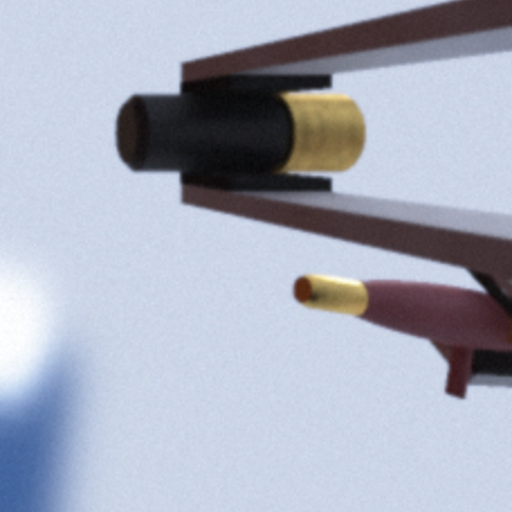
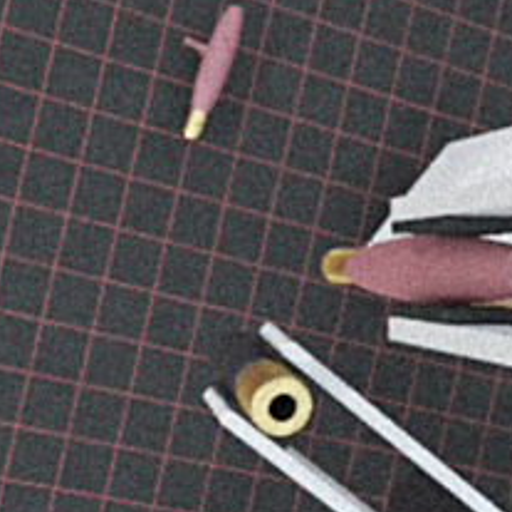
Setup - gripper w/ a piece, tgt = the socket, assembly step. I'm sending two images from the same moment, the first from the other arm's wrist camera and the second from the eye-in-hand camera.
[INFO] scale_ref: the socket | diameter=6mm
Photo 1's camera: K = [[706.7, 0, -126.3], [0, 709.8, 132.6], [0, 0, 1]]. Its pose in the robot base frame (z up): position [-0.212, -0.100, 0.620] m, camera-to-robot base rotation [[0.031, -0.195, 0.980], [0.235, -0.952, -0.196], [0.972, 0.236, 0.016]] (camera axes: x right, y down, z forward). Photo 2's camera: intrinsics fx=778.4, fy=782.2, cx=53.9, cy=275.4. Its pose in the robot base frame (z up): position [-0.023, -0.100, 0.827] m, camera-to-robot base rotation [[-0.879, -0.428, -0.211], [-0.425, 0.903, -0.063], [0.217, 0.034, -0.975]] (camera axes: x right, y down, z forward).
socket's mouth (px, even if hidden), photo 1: (340, 133)
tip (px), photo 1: (302, 289)
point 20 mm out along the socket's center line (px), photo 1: (471, 133)
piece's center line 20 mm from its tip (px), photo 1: (408, 307)
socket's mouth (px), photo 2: (282, 407)
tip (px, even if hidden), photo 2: (334, 266)
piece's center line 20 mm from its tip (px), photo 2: (393, 267)
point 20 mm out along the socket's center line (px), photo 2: (326, 454)
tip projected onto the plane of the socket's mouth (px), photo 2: (330, 264)
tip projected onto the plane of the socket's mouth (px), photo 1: (292, 289)
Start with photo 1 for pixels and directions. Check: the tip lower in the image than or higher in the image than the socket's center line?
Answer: lower
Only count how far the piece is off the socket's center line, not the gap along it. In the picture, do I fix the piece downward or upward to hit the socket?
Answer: Fix it upward in the picture.
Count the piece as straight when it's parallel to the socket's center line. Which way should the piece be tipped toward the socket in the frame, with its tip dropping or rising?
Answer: dropping
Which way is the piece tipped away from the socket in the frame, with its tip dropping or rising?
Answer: rising
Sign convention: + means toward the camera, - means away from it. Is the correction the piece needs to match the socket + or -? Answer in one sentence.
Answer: The correction is +.
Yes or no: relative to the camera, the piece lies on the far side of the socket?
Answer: Yes
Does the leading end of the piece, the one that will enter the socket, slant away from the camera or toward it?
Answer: toward
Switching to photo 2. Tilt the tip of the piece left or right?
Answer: Right
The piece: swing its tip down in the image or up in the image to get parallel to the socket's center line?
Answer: up
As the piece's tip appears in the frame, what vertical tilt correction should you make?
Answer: Tip tilted up
